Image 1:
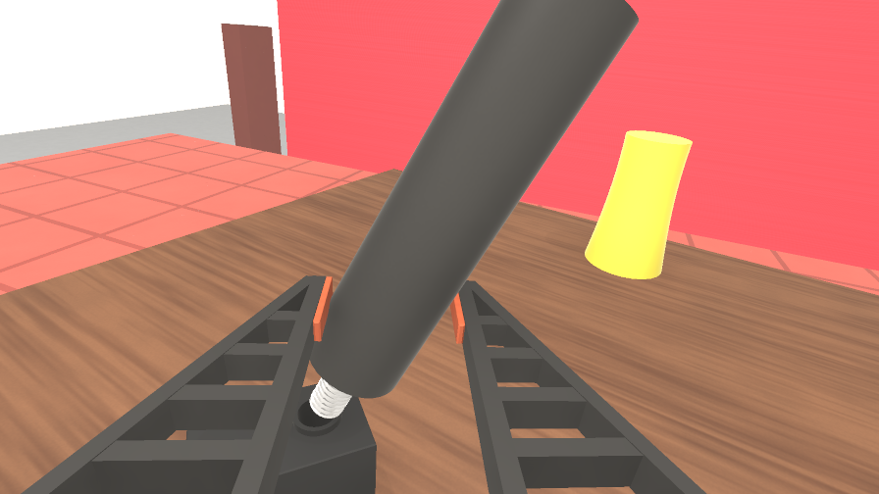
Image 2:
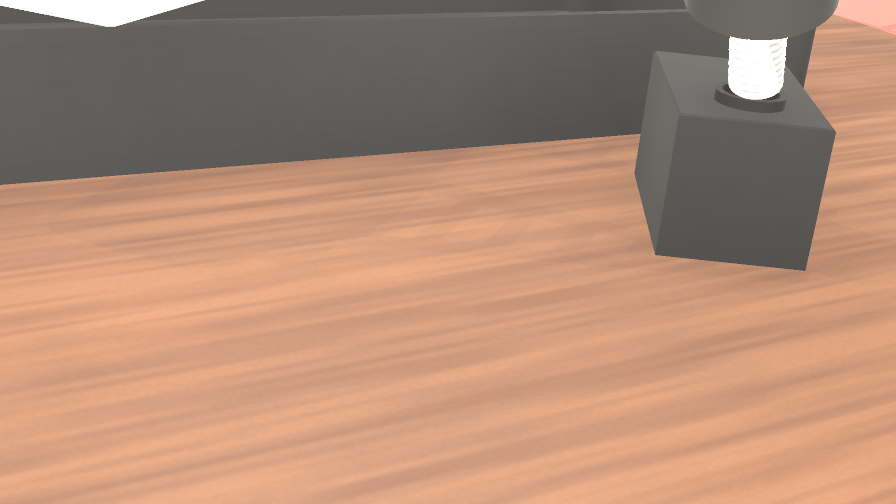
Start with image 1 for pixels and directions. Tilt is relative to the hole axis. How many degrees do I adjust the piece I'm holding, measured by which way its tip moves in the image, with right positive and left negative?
23.9°

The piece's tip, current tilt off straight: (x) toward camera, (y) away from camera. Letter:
y

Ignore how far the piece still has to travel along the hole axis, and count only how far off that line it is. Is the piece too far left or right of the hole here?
right
